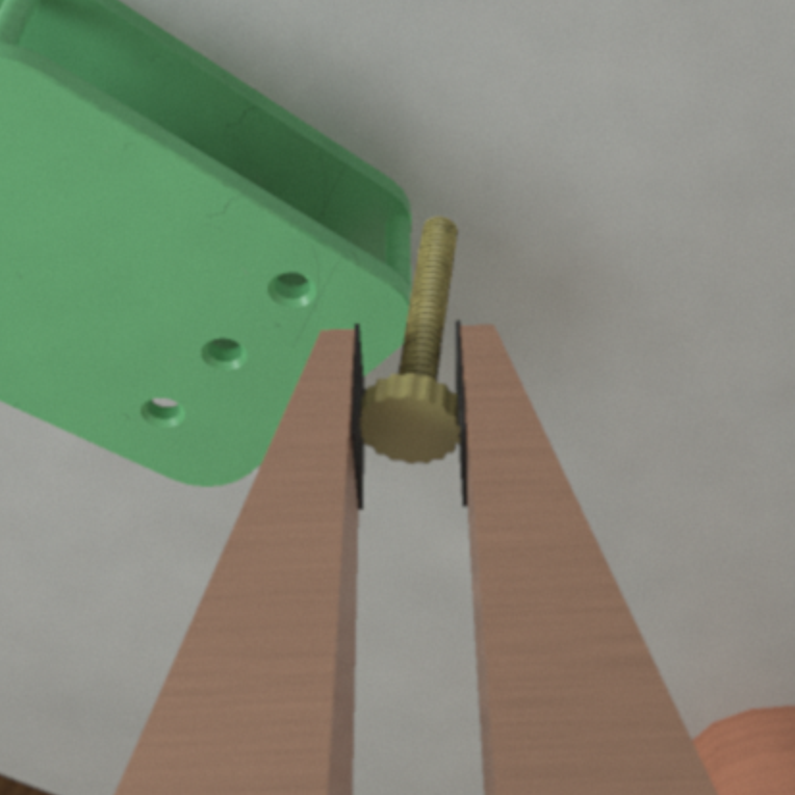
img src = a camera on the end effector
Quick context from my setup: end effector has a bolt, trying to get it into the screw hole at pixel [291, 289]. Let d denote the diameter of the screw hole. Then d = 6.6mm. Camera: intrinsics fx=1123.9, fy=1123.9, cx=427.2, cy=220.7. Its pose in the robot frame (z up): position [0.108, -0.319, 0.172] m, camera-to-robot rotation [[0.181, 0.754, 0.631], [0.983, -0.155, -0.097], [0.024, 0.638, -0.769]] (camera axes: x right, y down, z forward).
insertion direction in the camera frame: [-0.02, -0.64, 0.77]
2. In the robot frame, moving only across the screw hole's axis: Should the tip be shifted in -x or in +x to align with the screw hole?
+x
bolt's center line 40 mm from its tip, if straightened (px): (450, 416)
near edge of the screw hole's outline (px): (291, 276)
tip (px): (440, 229)
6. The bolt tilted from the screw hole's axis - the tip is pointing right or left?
right
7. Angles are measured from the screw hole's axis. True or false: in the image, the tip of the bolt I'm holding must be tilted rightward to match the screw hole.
False
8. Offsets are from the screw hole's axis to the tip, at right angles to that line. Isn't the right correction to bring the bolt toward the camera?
No
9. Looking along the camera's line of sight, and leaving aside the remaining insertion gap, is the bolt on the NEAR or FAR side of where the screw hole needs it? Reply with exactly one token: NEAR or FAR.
NEAR
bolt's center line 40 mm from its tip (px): (411, 416)
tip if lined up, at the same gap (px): (288, 321)
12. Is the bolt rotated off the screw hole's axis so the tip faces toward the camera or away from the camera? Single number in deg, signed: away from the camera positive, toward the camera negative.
-0.9
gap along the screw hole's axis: 8.1 mm
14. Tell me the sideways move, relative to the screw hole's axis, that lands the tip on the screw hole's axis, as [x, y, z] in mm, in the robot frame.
[15.5, -29.9, 0.0]
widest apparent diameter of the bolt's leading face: 35 px
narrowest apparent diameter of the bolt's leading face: 26 px
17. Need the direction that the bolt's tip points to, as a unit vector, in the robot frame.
[0.02, 0.13, -0.99]
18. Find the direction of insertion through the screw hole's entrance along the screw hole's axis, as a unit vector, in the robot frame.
[0.00, 0.00, -1.00]
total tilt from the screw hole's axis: 7.7 degrees
